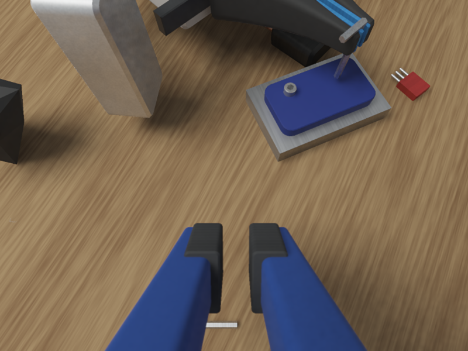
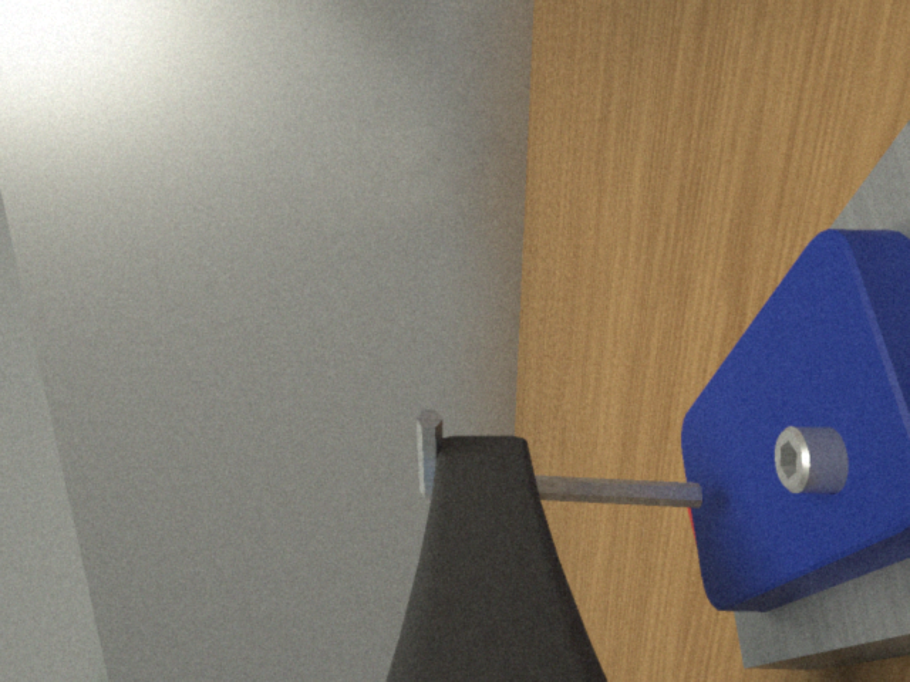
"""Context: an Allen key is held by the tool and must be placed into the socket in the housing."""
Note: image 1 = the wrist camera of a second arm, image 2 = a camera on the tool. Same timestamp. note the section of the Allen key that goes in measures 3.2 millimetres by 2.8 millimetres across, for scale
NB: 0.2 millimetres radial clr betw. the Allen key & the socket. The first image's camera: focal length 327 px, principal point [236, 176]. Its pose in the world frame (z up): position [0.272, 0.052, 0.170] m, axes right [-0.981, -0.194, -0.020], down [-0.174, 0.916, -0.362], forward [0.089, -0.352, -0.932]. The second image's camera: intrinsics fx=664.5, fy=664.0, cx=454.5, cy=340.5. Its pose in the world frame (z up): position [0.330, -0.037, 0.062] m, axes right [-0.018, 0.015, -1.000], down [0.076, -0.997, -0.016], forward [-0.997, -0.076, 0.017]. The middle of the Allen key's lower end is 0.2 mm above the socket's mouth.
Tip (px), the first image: [336, 76]
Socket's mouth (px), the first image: [290, 87]
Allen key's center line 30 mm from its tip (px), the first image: [357, 32]
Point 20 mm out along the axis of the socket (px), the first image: [296, 59]
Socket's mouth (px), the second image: [788, 459]
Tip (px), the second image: [700, 495]
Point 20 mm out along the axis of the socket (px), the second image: [577, 455]
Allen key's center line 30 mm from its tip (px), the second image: [469, 484]
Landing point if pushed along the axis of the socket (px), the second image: [701, 495]
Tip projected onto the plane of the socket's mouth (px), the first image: [336, 76]
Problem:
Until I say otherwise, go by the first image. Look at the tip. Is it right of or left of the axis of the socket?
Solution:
Right
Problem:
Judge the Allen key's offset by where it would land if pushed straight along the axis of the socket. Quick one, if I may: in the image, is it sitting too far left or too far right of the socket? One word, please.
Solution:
right
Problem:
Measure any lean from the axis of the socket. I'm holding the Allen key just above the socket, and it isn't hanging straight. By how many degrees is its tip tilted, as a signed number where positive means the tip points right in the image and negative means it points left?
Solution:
-2°
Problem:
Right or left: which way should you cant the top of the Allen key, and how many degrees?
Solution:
Left, 2 degrees
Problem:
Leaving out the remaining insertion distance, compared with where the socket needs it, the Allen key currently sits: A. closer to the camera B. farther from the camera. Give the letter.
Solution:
B
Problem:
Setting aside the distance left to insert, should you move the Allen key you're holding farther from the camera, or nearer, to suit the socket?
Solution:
Nearer
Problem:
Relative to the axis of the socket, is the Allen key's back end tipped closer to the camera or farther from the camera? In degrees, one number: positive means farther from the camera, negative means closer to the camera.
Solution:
-1
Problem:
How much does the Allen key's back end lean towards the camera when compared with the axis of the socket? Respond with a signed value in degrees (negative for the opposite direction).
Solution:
1
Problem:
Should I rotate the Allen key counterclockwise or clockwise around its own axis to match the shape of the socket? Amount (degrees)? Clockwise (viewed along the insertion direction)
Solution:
Clockwise, 20°
